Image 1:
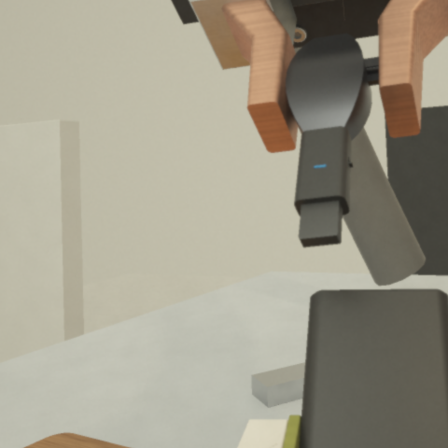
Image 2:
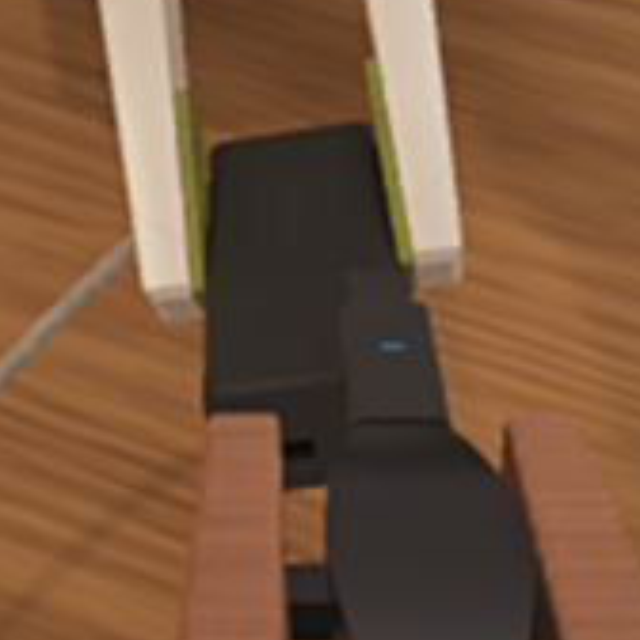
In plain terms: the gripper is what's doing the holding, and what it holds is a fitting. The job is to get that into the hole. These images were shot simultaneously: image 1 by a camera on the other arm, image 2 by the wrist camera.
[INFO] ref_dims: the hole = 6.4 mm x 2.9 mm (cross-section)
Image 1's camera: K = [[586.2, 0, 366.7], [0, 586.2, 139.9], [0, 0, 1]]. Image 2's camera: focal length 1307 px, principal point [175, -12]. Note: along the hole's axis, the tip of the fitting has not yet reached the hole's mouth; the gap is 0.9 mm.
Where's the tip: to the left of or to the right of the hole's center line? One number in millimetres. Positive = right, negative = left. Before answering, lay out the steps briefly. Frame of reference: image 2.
Tip at [376, 280], hole at [286, 451]
Gap along the axis ≈ 0.9 mm
Pushed straight in, it lands at [375, 274]
Its miss has a component of 106.2 px right
Scale that way ≈ 9.56 px/mm
Offset = 106.2 / 9.56 = 11.1 mm
So: 11.1
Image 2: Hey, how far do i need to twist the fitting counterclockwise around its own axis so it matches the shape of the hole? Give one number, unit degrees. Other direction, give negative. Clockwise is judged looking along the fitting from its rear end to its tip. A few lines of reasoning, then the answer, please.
Across its tip, its midline runs from [345, 280] to [407, 280]
Matched to the hole, that would run from [346, 284] to [407, 276]
So it's rolled about 9° clockwise
So: 9
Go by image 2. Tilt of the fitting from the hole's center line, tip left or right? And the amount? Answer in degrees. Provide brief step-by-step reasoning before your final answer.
Tip at [376, 280]
30 mm back along its center line: [414, 522]
If it were straight, that would be at [414, 522]
The difference has a component of 0.0 px right
At about 12.68 px/mm, that's 0.0 / 12.68 = 0.0 mm
Its rear end leans asin(0.0 / 30) = 0° that way
So: 0°
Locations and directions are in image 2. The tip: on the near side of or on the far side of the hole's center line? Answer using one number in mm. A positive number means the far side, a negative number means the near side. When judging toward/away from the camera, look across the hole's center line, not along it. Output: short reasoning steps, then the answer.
Image 2: tip at [376, 280], hole at [286, 451]
Image 1: tip at [319, 241], hole at [401, 313]
Let g be the gap along the axis, d the offset away from image 2's camera, and s the offset to the right in image 2
s ≈ 11.1 mm
In image 2 it looks -16.0 mm out along the axis: 0.72 g + 0.69 d - 0.04 s = -16.0
In image 1 it looks 10.9 mm out along the axis: 0.9 g - 0.44 d - 0.02 s = 10.9
Solving: g = 0.9 mm, d = -23.5 mm
So: -23.5
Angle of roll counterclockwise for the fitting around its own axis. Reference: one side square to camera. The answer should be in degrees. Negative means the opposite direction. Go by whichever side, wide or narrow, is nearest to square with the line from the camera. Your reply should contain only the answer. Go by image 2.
-9
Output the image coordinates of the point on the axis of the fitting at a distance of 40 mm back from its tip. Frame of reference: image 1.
[331, 70]
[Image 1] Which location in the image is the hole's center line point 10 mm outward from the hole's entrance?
[399, 264]
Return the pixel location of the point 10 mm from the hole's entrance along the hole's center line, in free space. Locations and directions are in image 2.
[290, 525]
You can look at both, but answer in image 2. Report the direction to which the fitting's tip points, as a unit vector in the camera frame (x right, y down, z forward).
[0.04, -0.45, 0.89]
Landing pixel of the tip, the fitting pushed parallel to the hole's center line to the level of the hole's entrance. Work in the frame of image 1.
[319, 246]
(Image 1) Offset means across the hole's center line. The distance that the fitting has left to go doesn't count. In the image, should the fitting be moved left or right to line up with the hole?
Right
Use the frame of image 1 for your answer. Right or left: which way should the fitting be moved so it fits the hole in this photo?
right
